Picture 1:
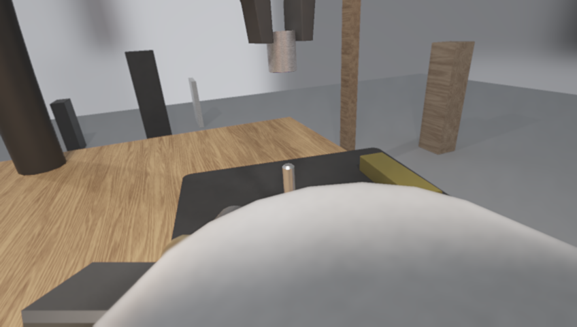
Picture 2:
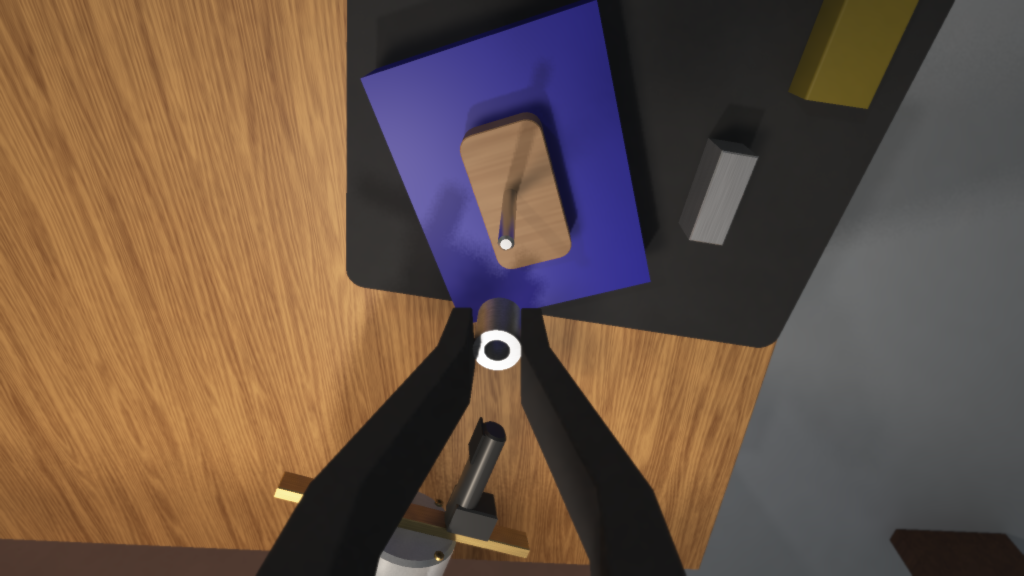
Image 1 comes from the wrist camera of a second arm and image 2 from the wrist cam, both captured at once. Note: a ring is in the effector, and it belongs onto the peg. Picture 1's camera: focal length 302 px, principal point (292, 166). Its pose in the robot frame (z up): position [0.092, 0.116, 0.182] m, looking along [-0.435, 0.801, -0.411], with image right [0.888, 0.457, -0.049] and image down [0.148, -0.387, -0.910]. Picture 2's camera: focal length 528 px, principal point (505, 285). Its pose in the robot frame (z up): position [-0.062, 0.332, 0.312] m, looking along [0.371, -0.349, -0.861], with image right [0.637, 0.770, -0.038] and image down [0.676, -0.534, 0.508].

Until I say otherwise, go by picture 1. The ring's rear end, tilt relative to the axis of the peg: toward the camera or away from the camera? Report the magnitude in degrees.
0 degrees
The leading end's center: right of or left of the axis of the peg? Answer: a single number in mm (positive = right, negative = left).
0.1
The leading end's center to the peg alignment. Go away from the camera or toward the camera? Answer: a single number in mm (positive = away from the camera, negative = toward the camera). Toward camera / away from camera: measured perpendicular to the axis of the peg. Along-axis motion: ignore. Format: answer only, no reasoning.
0.3
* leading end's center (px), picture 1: (282, 70)
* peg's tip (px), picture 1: (288, 164)
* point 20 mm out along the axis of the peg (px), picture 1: (286, 133)
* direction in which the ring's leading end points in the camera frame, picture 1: [0.05, 0.91, 0.41]
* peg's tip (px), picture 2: (505, 244)
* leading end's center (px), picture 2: (500, 315)
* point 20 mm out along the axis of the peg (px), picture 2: (504, 266)
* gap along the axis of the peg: 54.6 mm
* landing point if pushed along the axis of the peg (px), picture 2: (505, 245)
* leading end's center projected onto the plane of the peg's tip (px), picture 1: (288, 165)
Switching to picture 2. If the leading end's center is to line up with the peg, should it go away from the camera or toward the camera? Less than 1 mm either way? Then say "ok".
ok
